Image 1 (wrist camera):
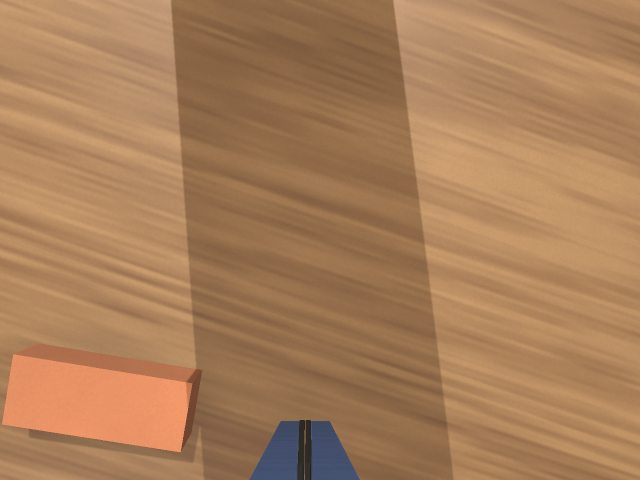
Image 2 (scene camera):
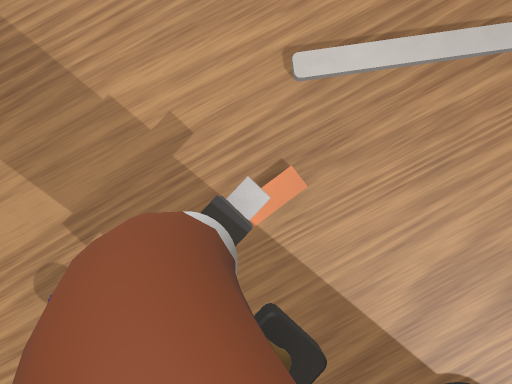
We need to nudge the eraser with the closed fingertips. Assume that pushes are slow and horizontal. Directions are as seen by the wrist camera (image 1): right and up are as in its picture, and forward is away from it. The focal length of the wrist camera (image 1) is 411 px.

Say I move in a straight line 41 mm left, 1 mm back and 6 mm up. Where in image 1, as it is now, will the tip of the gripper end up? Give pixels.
[170, 414]

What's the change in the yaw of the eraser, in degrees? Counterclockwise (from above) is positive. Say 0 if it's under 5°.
0
